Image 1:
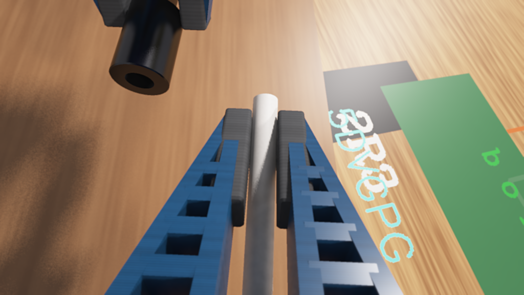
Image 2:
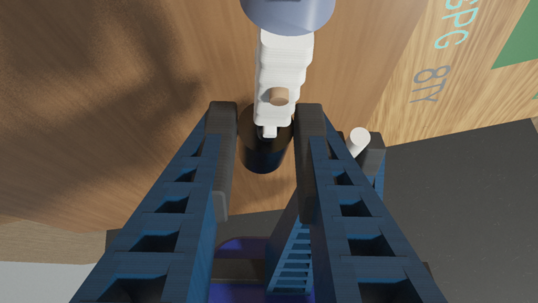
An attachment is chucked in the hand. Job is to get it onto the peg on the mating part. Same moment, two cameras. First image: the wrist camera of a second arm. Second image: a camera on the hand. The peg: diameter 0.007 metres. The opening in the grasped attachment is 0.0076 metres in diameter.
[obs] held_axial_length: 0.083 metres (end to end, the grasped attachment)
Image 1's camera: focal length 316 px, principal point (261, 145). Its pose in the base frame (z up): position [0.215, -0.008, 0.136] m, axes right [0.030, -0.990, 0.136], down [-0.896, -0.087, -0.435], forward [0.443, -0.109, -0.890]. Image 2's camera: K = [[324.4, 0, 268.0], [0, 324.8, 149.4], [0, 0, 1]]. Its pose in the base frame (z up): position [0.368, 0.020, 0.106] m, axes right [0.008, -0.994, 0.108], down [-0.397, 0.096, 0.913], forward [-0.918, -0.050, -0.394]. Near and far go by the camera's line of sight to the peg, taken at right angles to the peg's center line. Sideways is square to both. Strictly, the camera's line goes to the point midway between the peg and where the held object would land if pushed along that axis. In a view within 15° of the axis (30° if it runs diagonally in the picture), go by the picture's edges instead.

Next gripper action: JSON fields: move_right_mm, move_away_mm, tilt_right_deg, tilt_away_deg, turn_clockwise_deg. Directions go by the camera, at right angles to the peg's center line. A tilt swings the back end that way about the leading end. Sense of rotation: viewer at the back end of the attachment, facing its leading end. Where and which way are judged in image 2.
{"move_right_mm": 28.6, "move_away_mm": 19.2, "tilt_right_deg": -3, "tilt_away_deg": -1, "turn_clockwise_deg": 0}
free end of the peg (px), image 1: (265, 100)
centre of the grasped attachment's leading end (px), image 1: (139, 81)
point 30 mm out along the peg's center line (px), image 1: (268, 17)
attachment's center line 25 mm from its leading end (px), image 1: (159, 8)
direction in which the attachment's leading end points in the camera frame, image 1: [-0.09, 0.93, -0.36]
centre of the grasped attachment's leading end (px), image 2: (261, 152)
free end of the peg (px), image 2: (360, 136)
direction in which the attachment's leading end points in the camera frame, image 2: [-0.07, 0.31, 0.95]
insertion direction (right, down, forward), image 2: [-0.02, 0.32, 0.95]
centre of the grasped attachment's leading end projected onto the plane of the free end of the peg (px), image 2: (261, 152)
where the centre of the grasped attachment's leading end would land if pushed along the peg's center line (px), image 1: (139, 82)
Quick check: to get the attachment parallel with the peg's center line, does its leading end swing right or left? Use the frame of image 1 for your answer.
right
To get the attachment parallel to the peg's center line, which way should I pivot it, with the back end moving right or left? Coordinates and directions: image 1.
left
